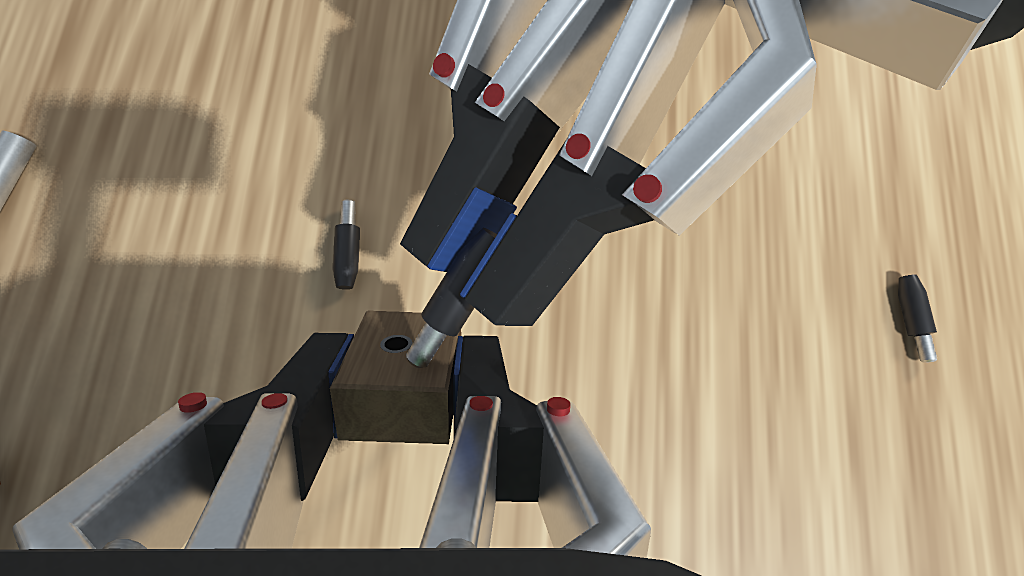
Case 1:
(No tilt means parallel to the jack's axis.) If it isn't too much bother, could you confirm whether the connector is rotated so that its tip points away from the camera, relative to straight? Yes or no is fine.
No
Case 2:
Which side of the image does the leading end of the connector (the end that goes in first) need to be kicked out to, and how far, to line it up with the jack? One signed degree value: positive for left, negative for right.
-32°
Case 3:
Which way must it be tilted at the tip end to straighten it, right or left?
right
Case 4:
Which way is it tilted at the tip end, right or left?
left
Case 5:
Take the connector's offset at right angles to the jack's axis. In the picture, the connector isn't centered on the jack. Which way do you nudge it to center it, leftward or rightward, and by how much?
Leftward, 4 mm
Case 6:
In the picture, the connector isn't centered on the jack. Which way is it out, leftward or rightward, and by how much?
Rightward, 4 mm
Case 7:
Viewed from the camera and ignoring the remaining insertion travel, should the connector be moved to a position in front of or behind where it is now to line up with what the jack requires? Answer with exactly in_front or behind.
behind
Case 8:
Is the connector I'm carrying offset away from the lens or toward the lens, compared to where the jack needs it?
It's offset toward the lens.
